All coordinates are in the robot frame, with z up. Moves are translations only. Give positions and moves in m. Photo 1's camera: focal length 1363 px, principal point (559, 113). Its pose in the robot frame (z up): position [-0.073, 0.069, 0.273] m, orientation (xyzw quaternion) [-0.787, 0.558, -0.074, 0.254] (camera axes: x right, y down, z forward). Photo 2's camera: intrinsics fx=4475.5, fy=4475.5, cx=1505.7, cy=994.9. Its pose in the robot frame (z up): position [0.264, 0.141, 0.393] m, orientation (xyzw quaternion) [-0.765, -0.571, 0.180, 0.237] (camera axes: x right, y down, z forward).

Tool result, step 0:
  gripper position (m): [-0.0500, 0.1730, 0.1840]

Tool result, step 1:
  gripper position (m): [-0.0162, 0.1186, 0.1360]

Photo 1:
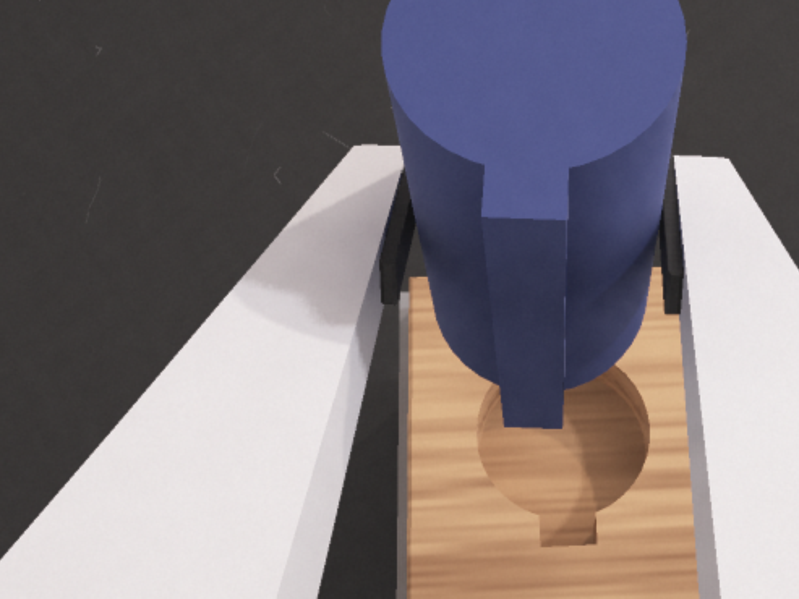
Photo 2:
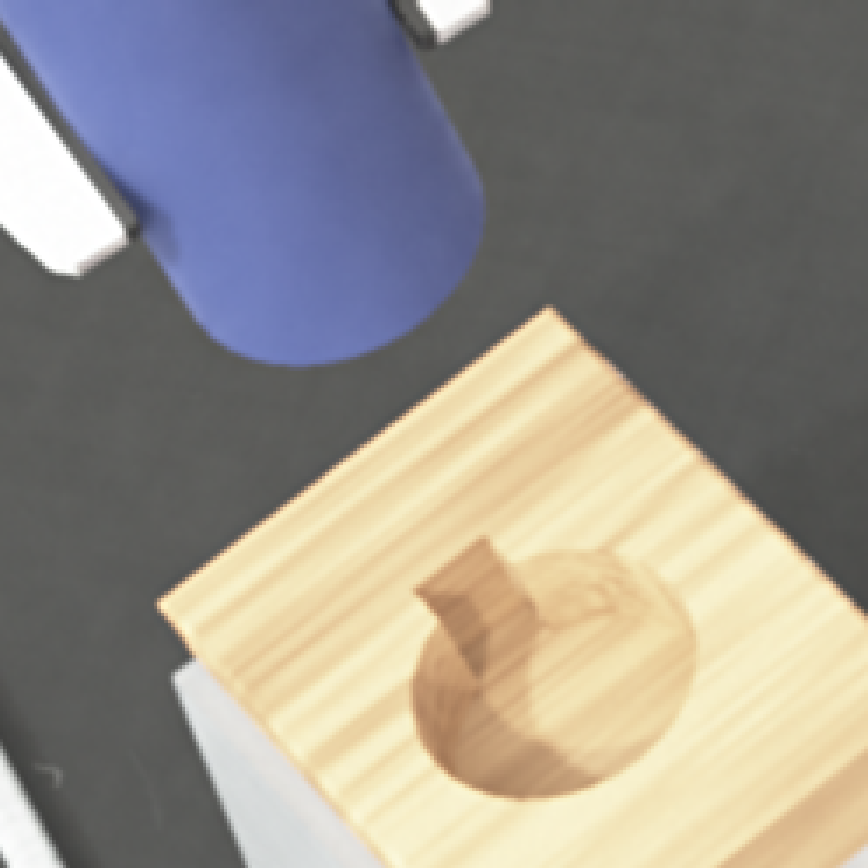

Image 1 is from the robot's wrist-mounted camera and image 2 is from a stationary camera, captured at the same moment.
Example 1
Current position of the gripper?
[-0.0162, 0.1186, 0.1360]
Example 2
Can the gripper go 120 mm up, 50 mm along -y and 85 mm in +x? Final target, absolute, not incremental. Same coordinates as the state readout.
[0.0688, 0.0686, 0.2560]
